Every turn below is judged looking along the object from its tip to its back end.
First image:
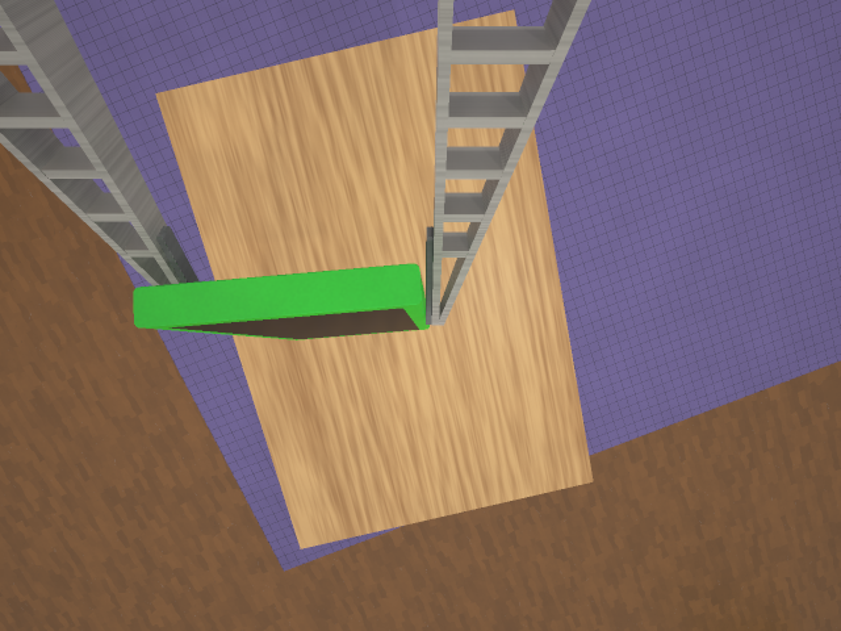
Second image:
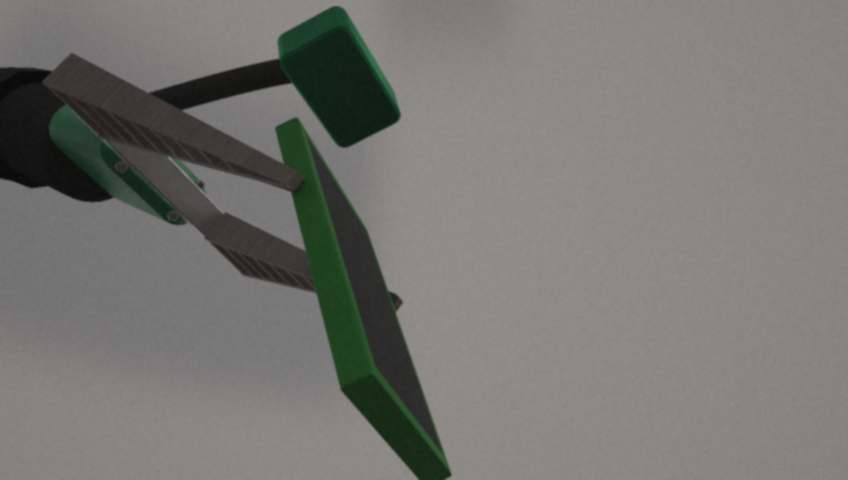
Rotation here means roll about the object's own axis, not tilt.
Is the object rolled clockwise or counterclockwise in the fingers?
Clockwise
